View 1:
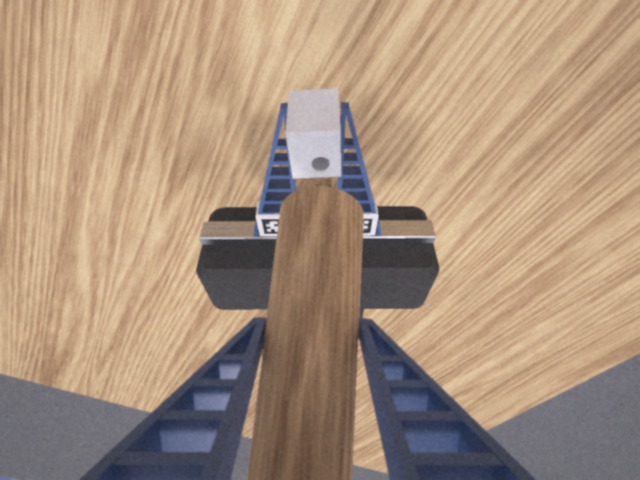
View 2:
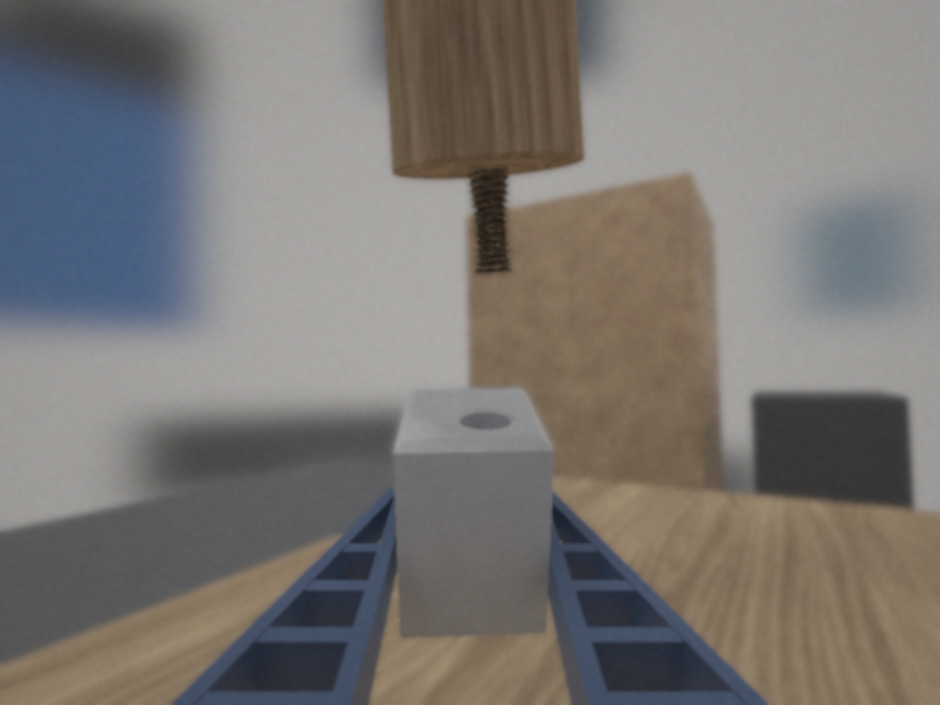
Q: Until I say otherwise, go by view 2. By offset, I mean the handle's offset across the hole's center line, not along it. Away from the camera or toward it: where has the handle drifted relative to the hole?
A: Away from it
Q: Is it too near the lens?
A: No
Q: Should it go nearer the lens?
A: Yes
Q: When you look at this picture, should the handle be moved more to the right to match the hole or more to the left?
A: left
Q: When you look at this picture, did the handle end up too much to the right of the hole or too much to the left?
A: right
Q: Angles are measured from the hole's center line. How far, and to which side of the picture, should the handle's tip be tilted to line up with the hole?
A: 4° to the left
